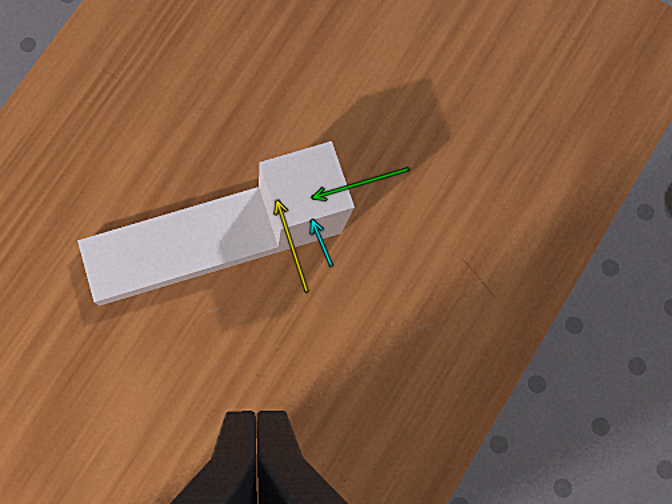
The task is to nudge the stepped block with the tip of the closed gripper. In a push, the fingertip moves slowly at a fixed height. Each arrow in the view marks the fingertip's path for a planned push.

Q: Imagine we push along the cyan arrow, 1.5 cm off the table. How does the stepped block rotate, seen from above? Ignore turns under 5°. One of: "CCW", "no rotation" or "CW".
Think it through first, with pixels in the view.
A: The push goes from (331, 265) to (312, 221).
In the view, it goes mostly up.
The center of mass is at (249, 220).
The push's line passes right of the center of mass.
Pushing up, right of the center of mass, turns it counterclockwise.
Answer: CCW
